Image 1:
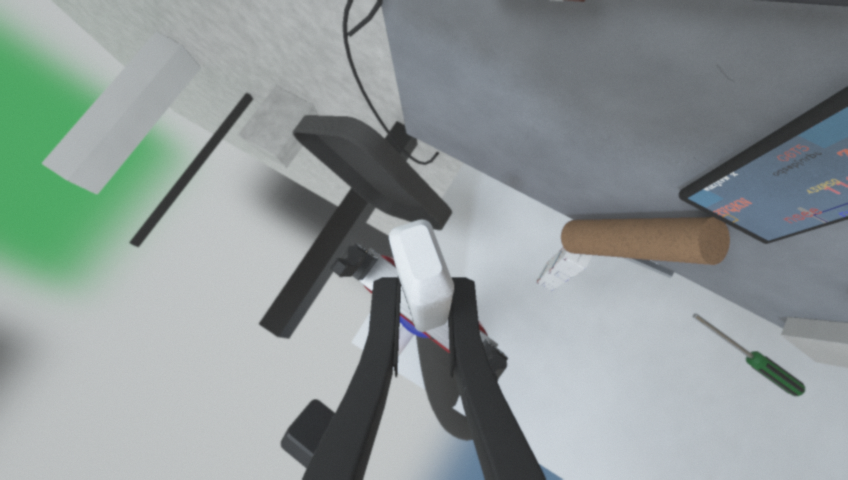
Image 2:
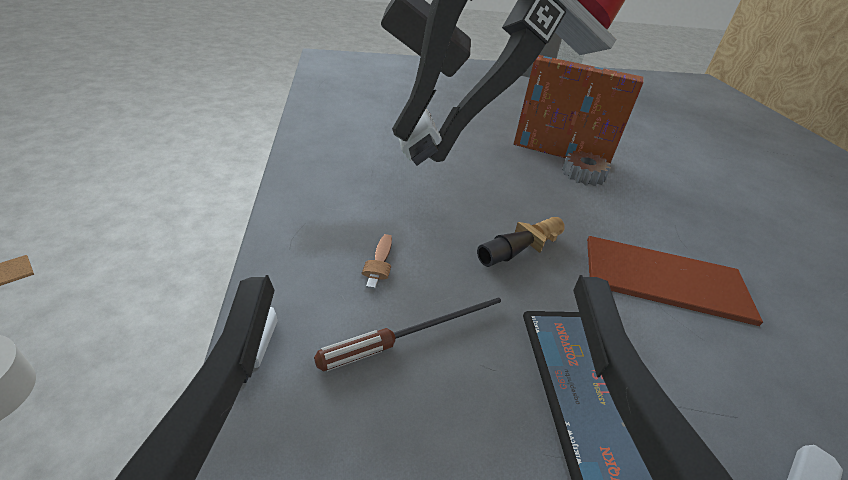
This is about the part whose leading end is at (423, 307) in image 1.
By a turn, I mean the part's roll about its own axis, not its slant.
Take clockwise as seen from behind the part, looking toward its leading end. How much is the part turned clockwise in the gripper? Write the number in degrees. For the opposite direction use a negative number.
-19
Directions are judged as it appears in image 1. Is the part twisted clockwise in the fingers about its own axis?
No
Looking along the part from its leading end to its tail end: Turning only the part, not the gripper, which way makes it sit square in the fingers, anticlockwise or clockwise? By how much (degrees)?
Anticlockwise, 19 deg
